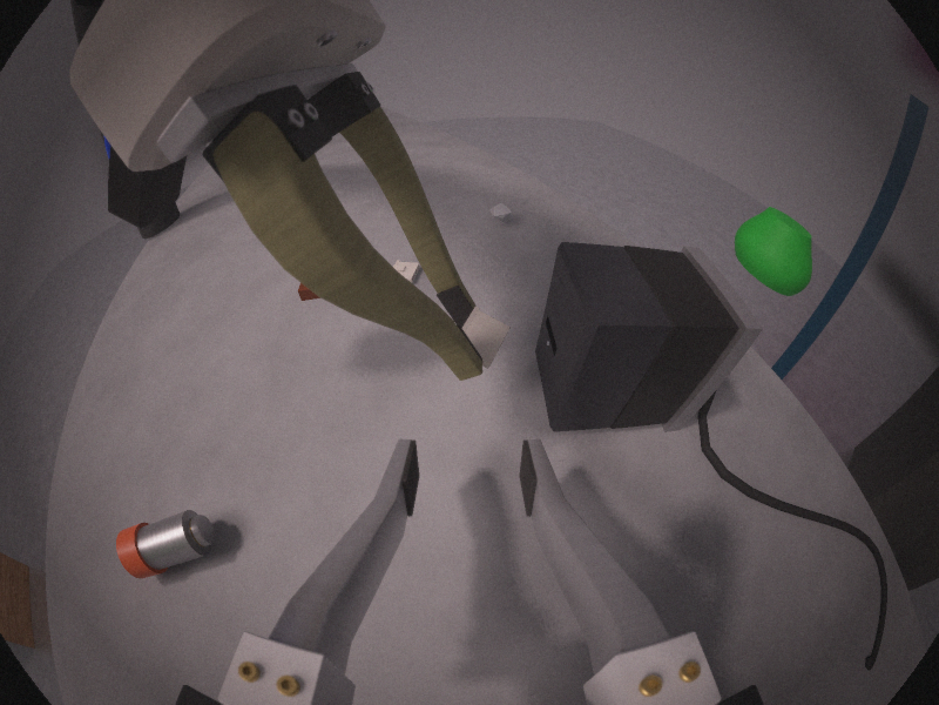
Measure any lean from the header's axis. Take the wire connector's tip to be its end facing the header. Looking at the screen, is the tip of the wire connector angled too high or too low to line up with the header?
Too low
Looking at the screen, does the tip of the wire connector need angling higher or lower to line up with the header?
Higher
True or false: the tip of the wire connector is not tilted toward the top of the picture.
True
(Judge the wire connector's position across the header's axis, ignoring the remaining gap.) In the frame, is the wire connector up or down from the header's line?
It's down from the line in the frame.
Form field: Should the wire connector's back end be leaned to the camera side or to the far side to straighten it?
The back end should be leaned 7° to the camera side.
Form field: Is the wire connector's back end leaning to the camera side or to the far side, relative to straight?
The back end leans 7° to the far side.
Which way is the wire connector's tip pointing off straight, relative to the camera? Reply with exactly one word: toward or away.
toward
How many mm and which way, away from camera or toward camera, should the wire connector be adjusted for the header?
7 mm away from the camera.
